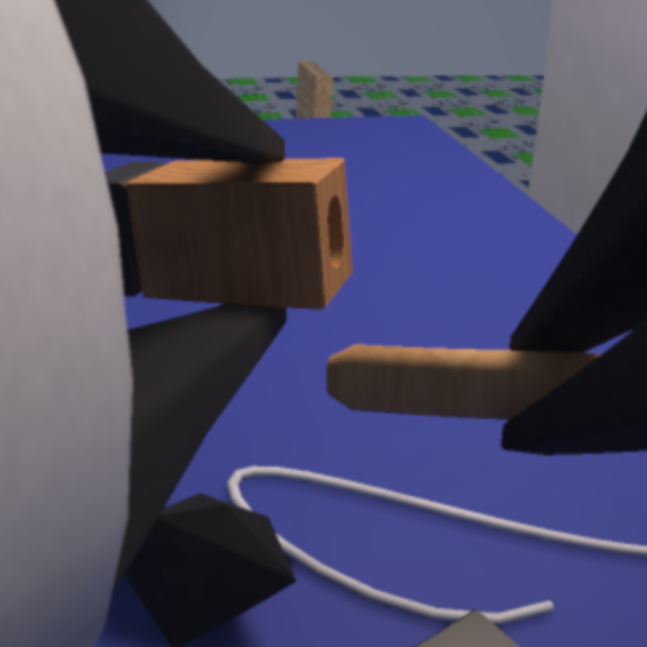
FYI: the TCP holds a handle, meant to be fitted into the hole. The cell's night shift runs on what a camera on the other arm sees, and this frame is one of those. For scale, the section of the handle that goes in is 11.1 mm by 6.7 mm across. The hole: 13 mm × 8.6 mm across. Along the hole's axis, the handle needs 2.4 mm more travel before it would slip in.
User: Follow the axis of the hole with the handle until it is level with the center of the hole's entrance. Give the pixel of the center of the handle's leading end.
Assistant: x=316, y=374

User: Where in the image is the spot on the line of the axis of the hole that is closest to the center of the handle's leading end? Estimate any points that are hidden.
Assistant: x=348, y=231

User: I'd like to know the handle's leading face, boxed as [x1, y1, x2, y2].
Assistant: [326, 356, 333, 395]

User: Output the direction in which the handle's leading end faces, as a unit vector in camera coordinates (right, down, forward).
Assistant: [-0.92, 0.03, 0.39]

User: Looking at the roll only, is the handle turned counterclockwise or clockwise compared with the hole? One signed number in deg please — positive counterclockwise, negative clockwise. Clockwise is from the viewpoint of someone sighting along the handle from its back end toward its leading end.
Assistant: -13

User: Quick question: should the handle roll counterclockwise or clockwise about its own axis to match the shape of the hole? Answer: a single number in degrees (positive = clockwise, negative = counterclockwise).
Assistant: -13

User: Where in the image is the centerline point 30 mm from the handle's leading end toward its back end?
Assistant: x=512, y=385

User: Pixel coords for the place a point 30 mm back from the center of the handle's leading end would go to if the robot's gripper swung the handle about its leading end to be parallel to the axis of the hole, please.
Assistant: x=512, y=385

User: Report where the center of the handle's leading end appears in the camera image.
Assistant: x=330, y=375

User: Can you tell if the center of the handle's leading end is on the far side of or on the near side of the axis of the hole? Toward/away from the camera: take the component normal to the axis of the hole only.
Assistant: near side

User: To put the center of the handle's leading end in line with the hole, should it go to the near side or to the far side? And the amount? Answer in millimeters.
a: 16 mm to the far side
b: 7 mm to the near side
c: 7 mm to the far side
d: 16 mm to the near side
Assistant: c

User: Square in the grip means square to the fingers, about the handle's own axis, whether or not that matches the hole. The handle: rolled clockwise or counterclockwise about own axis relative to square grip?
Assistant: counterclockwise

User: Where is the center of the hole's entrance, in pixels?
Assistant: x=335, y=231
